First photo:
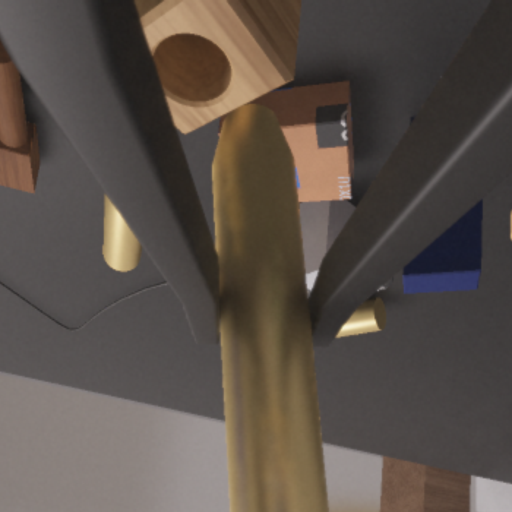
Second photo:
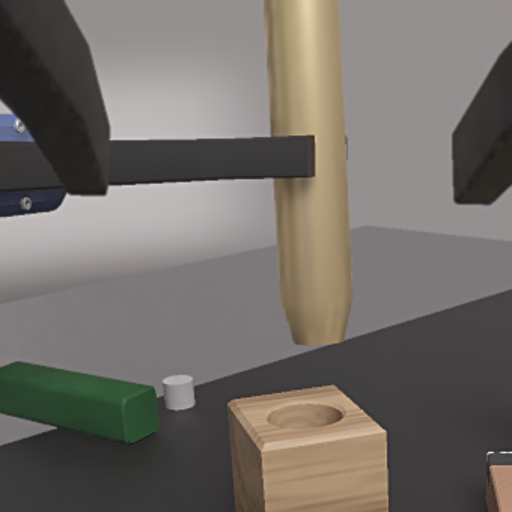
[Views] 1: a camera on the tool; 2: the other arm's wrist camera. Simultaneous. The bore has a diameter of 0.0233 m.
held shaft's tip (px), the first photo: (250, 127)
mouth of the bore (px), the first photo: (191, 72)
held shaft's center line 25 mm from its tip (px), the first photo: (255, 203)
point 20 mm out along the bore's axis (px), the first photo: (183, 132)
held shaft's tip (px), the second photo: (318, 342)
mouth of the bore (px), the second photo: (304, 413)
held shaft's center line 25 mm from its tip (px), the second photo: (314, 263)
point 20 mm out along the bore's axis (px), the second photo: (301, 351)
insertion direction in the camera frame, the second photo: [0.07, 0.95, 0.29]
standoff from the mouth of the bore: 17.3 mm
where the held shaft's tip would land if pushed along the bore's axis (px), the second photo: (321, 393)
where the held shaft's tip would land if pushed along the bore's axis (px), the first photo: (256, 75)

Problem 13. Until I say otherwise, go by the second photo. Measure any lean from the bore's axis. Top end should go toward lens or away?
toward

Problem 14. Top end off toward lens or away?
away

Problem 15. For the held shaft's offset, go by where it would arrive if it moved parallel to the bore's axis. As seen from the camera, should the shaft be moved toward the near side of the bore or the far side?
near

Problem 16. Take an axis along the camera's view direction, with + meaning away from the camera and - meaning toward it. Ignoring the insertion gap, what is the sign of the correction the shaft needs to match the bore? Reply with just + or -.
-

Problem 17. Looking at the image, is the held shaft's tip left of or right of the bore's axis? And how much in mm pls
5.6 mm right

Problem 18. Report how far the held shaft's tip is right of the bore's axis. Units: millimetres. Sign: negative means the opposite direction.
5.6
